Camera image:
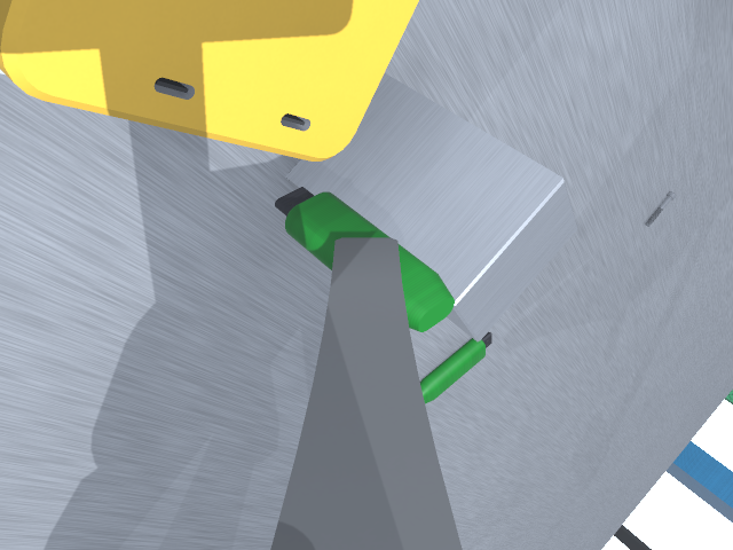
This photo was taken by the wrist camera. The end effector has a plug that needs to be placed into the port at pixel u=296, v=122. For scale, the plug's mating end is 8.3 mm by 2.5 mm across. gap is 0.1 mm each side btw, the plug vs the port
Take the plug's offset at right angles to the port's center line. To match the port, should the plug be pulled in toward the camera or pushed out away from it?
Pulled in
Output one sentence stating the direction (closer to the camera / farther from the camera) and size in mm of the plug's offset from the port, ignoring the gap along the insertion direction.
The plug is 10.5 mm farther from the camera.
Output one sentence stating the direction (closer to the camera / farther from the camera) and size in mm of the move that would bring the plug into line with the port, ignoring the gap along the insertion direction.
Move it 10.5 mm closer to the camera.
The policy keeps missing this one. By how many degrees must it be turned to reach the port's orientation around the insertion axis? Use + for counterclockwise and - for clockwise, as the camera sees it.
-35°
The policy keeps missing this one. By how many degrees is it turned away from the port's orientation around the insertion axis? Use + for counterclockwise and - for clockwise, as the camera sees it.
35°
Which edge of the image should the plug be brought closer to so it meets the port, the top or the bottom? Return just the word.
top
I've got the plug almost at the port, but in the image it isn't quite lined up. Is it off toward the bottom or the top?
bottom
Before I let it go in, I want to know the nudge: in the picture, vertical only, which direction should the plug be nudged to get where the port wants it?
Up
